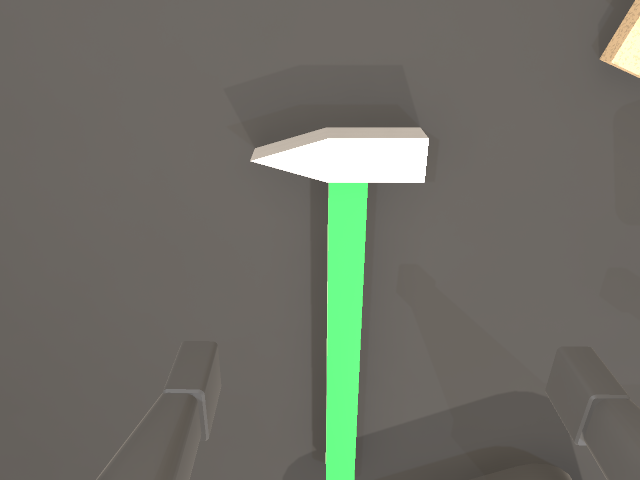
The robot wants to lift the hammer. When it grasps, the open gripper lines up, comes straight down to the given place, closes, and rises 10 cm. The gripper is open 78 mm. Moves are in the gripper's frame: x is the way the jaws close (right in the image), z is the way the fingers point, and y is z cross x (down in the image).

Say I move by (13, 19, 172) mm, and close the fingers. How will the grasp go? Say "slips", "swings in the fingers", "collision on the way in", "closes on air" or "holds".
holds

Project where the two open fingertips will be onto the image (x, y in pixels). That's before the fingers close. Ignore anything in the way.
(298, 186) and (437, 189)

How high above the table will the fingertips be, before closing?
13 mm

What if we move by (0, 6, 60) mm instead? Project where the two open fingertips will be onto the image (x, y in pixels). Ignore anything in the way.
(250, 262) and (474, 266)

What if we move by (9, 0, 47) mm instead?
(272, 266) and (515, 270)
